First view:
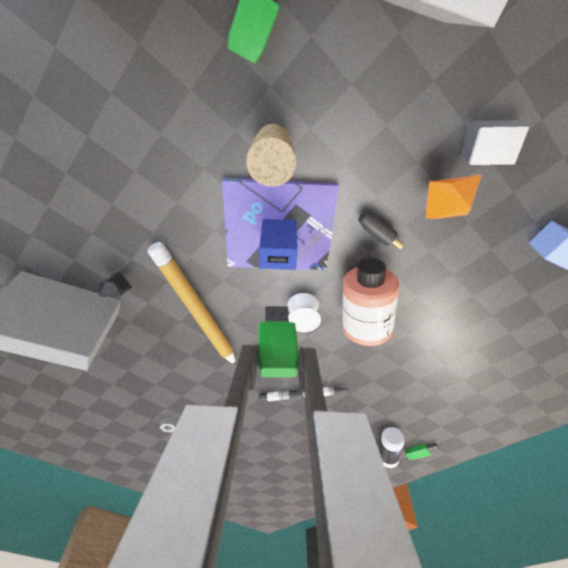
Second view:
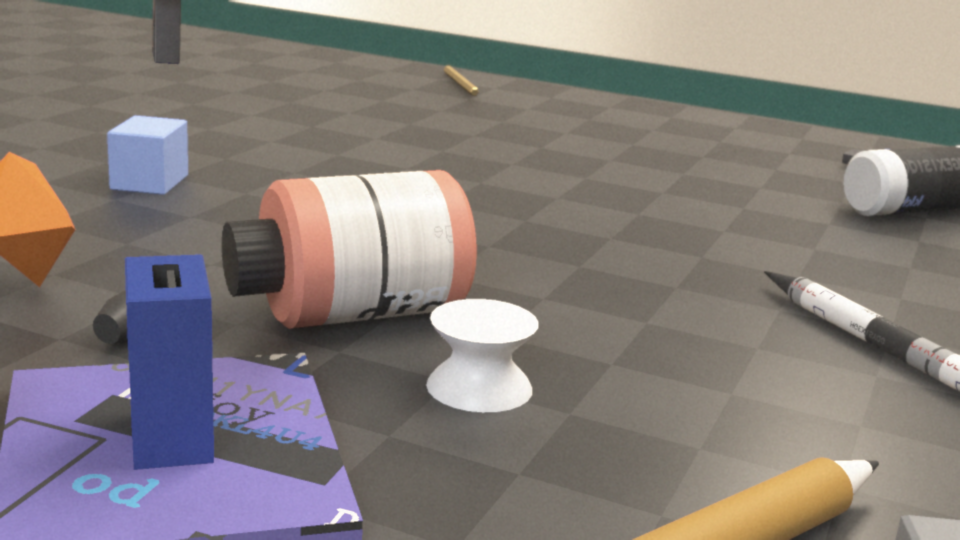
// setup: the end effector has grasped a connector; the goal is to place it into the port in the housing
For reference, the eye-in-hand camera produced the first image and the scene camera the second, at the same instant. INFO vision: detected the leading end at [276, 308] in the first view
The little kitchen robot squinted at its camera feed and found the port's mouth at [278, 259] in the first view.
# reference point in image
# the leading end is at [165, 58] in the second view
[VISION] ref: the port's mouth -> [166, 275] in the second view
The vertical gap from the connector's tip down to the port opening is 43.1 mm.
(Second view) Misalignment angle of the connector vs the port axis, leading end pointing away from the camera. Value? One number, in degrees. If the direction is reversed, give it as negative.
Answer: -2.8
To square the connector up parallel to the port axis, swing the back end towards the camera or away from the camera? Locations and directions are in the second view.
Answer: Towards
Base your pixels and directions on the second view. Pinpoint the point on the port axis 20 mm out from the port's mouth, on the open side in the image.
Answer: [163, 178]
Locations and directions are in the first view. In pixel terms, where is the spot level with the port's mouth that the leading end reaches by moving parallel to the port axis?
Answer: [278, 260]
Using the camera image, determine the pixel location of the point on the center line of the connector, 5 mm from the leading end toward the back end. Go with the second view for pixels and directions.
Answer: [166, 31]
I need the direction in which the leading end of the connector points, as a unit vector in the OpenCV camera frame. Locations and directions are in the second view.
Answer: [-0.10, 0.95, 0.31]
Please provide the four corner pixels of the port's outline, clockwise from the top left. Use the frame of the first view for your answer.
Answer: [267, 255], [288, 256], [288, 263], [267, 262]
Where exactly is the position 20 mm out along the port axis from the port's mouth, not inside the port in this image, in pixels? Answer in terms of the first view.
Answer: [277, 279]
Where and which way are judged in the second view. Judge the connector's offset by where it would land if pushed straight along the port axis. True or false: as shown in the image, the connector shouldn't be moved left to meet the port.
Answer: False
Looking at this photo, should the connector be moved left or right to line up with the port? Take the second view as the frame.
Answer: It should be moved left.
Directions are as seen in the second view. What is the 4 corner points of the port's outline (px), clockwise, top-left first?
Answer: [151, 264], [178, 263], [182, 287], [153, 288]
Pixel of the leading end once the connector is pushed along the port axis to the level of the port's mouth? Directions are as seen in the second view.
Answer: [172, 275]
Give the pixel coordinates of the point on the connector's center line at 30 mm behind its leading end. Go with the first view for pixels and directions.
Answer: [278, 356]
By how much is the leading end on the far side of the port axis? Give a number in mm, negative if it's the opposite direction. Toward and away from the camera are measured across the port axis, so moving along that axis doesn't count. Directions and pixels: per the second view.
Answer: +0.2
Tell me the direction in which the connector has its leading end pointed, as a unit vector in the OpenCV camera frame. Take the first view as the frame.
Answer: [-0.04, -0.65, 0.76]
